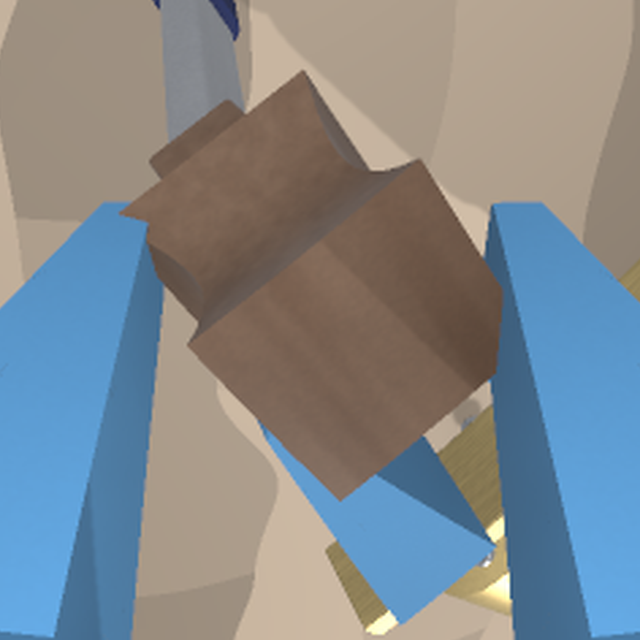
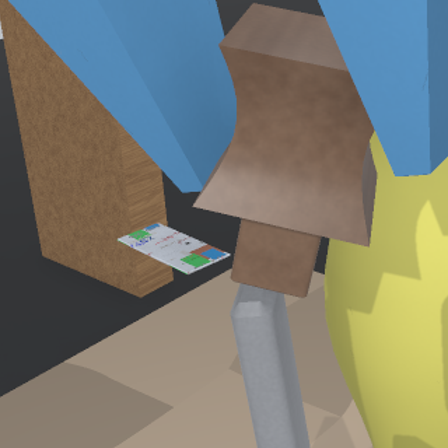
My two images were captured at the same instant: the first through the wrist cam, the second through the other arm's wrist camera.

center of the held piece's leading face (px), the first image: (228, 182)
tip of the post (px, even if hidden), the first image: (218, 202)
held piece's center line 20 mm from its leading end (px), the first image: (299, 261)
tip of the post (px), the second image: (254, 286)
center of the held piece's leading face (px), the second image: (275, 262)
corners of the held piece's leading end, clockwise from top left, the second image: (249, 229), (318, 245), (306, 300), (228, 281)
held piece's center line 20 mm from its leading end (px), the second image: (300, 148)
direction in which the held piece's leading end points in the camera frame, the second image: [-0.14, 0.87, 0.47]
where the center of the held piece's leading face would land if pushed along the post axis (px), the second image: (278, 274)
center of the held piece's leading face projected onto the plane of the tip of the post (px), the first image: (227, 172)
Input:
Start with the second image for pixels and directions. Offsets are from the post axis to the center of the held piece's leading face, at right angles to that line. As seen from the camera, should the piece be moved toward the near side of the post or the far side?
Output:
near
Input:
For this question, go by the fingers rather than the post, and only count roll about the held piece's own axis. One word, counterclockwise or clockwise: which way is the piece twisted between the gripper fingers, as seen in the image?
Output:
counterclockwise
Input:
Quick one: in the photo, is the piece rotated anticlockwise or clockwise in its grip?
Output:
It's rotated anticlockwise in its grip.
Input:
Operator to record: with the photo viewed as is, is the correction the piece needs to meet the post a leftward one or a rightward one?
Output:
Leftward
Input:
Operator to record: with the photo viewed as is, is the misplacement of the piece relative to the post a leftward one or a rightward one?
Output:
Rightward
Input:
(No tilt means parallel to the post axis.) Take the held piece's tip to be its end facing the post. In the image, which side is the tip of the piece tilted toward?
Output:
Left
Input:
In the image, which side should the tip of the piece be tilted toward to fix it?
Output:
Right
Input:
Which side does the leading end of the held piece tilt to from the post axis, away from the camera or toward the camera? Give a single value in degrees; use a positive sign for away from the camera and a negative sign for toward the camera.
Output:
4
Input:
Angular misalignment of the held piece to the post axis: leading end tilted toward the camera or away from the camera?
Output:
away
